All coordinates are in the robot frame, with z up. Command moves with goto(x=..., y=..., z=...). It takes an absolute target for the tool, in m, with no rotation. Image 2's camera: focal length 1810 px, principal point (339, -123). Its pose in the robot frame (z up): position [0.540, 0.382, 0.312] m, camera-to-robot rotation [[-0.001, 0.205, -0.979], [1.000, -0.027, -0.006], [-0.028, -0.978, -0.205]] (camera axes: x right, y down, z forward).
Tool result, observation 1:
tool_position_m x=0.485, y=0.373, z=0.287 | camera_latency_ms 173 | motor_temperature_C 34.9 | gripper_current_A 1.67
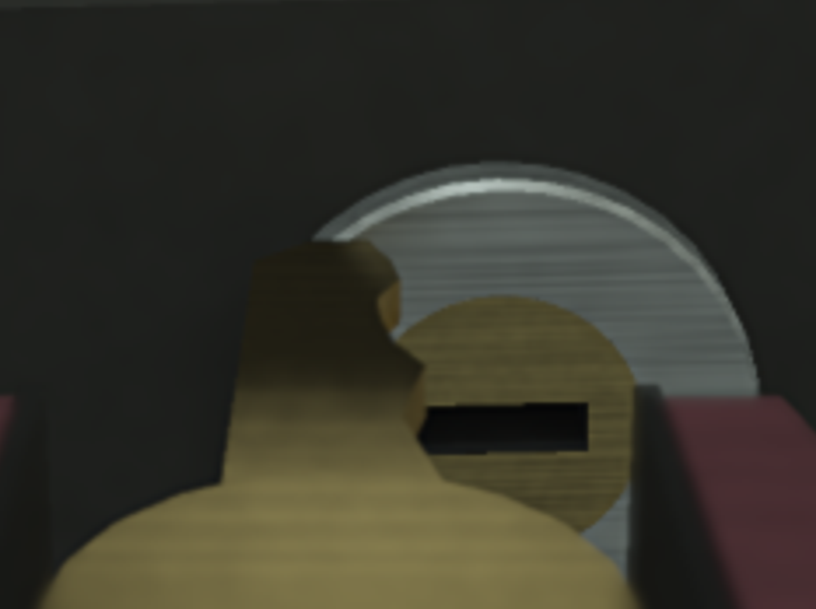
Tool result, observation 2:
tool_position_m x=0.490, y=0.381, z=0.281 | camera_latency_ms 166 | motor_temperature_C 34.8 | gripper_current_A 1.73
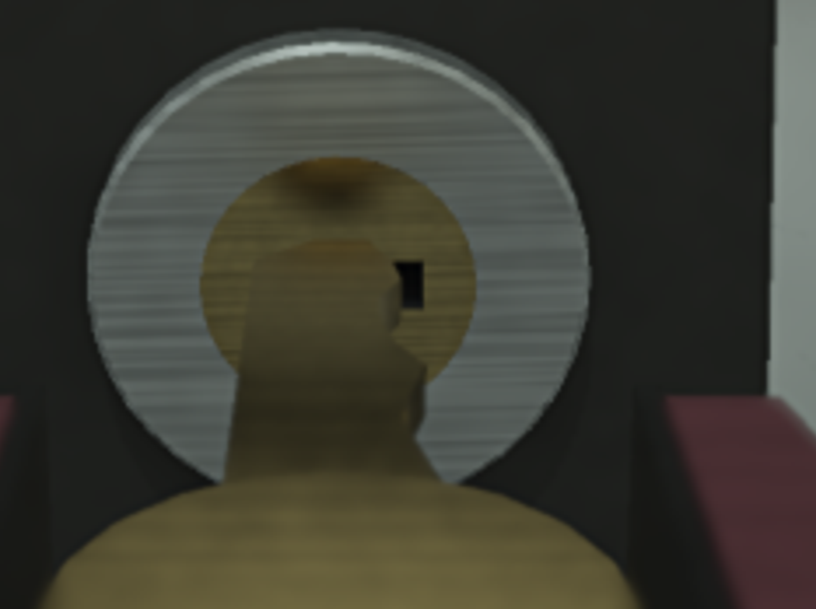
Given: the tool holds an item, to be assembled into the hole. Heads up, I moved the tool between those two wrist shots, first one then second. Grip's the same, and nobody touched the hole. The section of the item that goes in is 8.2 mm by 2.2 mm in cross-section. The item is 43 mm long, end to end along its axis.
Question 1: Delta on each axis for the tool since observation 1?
x=0.005, y=0.008, z=-0.006
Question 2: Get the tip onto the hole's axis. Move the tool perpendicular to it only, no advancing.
goto(x=0.490, y=0.381, z=0.278)
